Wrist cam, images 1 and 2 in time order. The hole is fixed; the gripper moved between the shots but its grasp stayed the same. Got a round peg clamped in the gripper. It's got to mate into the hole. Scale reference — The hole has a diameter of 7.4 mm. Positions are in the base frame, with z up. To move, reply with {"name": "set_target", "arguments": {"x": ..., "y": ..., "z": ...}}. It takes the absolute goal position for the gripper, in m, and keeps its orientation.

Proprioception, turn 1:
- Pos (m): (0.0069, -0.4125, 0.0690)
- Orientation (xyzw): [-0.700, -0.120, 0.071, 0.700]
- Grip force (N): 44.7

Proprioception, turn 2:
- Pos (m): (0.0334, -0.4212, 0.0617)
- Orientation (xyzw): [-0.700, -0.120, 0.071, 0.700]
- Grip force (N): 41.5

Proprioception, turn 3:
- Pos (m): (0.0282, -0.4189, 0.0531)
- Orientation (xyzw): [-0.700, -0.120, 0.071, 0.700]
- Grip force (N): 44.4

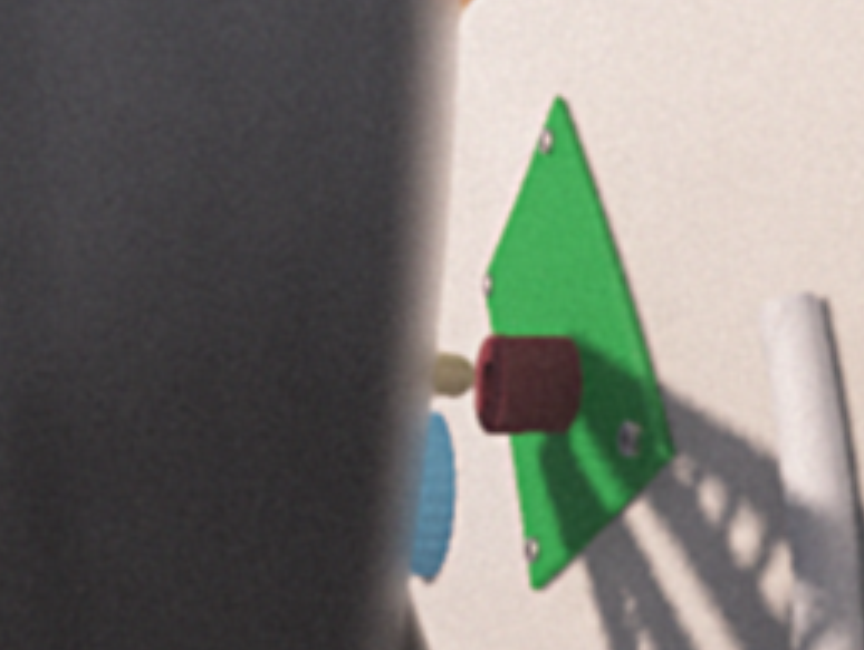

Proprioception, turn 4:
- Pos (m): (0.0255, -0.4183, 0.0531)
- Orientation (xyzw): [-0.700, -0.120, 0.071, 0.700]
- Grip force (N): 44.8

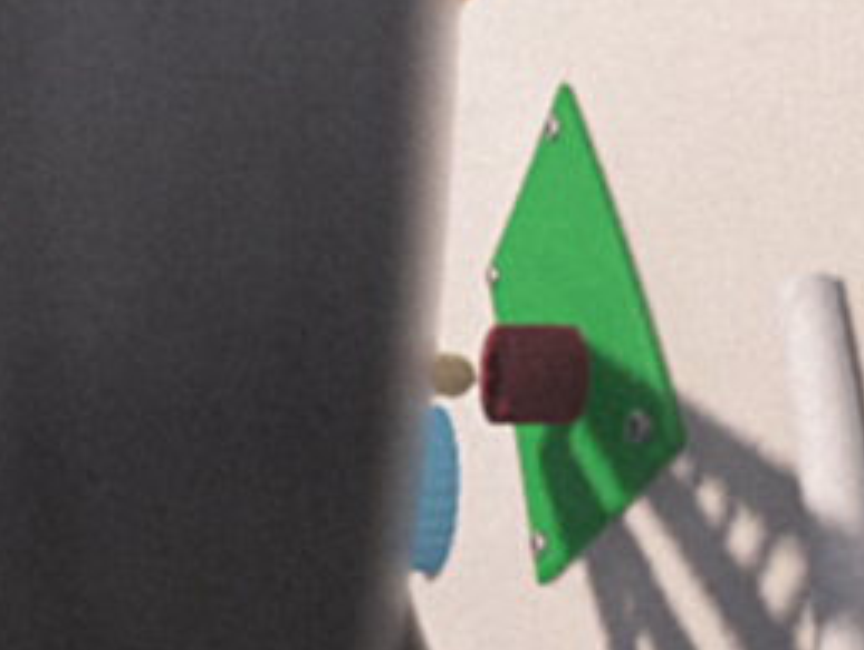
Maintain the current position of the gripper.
{"name": "set_target", "arguments": {"x": 0.0255, "y": -0.4183, "z": 0.0531}}

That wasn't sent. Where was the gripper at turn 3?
(0.0282, -0.4189, 0.0531)
